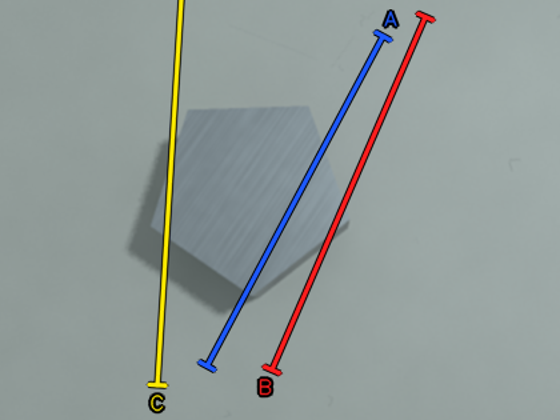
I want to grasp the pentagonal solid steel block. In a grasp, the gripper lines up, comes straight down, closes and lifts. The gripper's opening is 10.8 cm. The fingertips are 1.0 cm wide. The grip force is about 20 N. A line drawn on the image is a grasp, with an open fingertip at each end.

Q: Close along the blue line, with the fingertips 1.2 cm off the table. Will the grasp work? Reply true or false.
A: true
